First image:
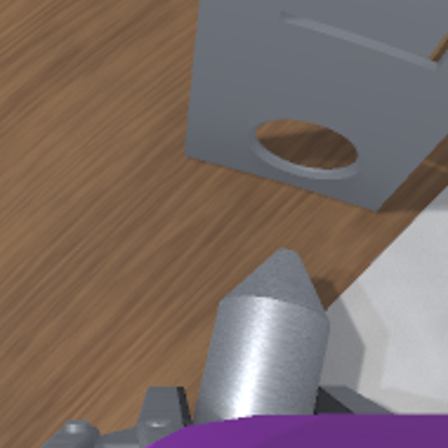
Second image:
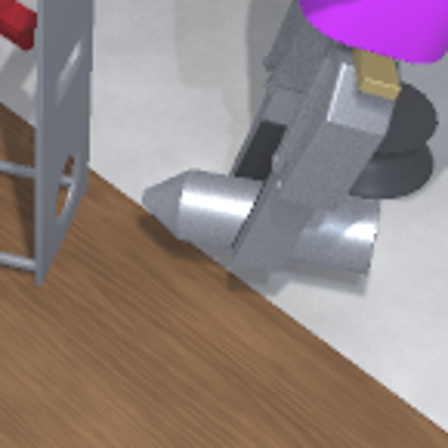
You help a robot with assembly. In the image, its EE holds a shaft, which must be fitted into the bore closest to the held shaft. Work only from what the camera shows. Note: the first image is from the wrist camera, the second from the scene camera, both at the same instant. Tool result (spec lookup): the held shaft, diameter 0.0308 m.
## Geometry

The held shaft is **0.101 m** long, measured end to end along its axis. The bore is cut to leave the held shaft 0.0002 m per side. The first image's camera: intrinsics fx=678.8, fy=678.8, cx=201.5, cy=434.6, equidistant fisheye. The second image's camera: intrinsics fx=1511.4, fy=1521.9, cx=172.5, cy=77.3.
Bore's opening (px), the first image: (305, 151)
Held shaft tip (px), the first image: (288, 253)
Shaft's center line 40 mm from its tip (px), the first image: (258, 392)
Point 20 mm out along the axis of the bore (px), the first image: (290, 210)
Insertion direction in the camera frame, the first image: [0.25, -0.97, 0.04]
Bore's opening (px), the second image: (68, 186)
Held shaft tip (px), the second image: (144, 196)
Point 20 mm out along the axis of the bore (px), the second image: (111, 196)
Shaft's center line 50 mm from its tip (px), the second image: (256, 217)
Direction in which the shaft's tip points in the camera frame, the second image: [-0.97, -0.17, 0.16]
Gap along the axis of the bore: 34.0 mm
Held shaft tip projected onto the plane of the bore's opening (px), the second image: (69, 179)
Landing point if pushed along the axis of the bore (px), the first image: (313, 149)

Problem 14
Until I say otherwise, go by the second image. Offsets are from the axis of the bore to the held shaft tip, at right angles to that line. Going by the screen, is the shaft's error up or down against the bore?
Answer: The error is up on the screen.

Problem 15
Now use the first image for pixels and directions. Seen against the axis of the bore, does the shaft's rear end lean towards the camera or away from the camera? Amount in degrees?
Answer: Towards, 2 deg
